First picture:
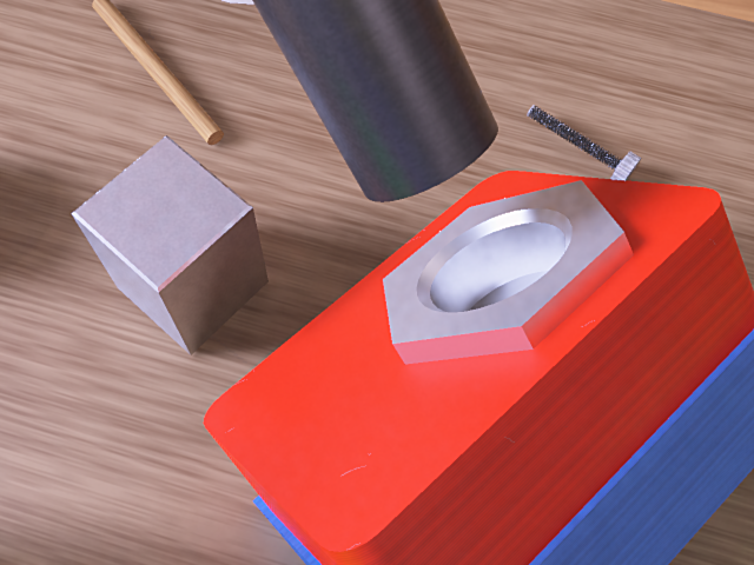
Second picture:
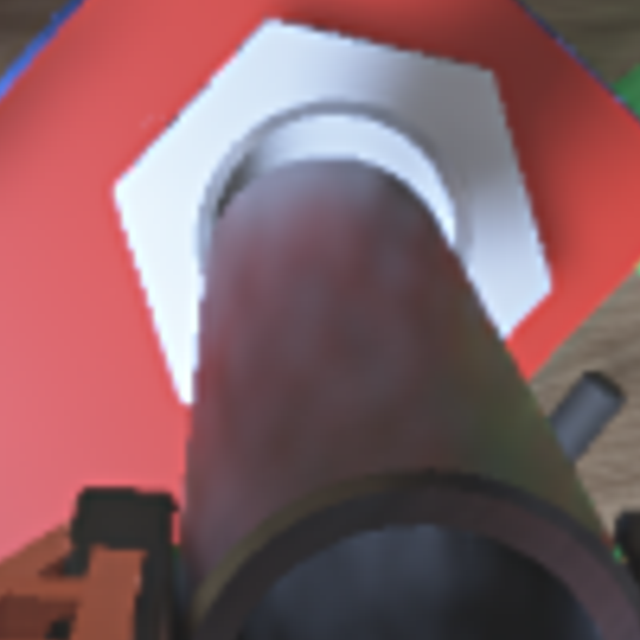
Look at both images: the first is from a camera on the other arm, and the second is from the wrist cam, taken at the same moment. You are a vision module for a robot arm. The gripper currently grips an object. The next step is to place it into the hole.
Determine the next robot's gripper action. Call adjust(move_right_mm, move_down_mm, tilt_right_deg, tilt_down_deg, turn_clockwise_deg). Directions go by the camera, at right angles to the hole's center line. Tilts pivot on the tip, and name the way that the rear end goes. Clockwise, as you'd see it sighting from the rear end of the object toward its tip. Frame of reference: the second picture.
adjust(1.6, -0.6, 0, 0, 0)
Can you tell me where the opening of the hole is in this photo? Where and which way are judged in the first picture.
(491, 258)
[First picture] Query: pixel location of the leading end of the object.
(429, 158)
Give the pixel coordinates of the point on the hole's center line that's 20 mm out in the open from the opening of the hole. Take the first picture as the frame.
(447, 172)
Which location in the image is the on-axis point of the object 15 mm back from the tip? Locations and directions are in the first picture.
(391, 86)
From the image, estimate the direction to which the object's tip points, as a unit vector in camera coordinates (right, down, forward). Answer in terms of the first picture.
[0.47, 0.77, 0.42]
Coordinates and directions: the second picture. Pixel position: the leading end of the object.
(327, 281)
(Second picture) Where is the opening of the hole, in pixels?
(333, 239)
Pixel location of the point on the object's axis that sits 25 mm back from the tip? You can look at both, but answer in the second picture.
(337, 327)
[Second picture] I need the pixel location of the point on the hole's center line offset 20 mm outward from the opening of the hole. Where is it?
(340, 269)
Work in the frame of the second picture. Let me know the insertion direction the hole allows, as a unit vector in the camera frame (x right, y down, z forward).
[0.02, -0.28, 0.96]
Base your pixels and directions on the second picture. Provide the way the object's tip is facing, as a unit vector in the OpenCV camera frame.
[0.02, -0.28, 0.96]
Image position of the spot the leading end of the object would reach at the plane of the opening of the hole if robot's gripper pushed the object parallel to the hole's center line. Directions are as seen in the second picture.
(320, 245)
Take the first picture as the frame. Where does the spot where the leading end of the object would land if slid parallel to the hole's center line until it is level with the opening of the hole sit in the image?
(483, 262)
